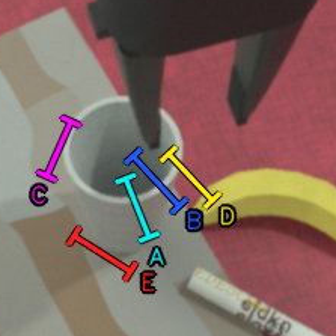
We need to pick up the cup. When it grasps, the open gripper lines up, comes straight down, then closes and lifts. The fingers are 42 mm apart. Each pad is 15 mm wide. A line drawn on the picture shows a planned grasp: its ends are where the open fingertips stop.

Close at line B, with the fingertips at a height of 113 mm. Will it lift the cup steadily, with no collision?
No
